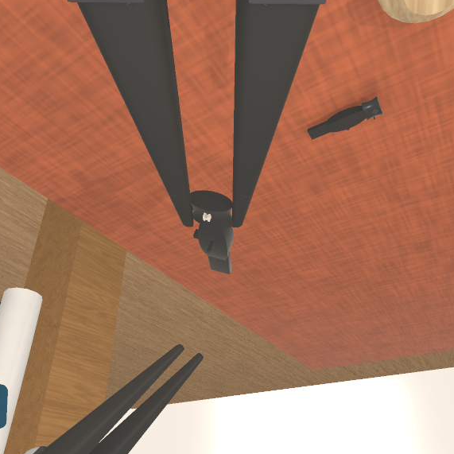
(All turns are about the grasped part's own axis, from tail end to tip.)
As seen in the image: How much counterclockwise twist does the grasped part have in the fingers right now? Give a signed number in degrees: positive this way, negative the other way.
-17.5

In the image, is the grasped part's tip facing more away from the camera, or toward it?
away

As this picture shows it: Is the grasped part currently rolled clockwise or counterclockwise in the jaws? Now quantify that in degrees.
clockwise, 17.5°

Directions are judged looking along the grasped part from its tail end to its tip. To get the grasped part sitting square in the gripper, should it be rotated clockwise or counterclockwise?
counterclockwise

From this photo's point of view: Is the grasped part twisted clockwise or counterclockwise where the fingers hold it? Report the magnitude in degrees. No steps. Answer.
clockwise, 17.5°
